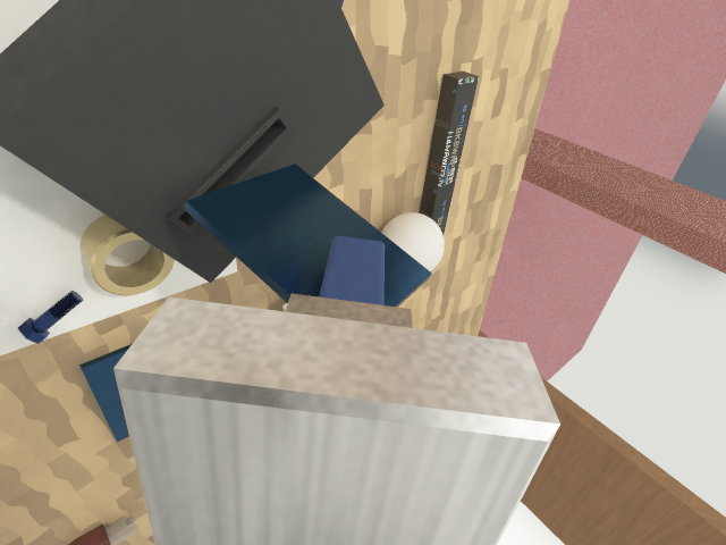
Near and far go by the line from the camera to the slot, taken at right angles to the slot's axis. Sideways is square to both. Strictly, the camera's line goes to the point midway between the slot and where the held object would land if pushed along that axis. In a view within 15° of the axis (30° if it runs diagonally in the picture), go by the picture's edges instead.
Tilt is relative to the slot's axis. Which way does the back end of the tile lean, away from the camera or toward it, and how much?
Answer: Away from the camera, 22 degrees.
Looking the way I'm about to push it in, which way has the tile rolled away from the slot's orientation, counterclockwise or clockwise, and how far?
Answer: Clockwise, 41°.
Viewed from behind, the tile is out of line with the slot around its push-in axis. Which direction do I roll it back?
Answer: Counterclockwise
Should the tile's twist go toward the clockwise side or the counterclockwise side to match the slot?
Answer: counterclockwise
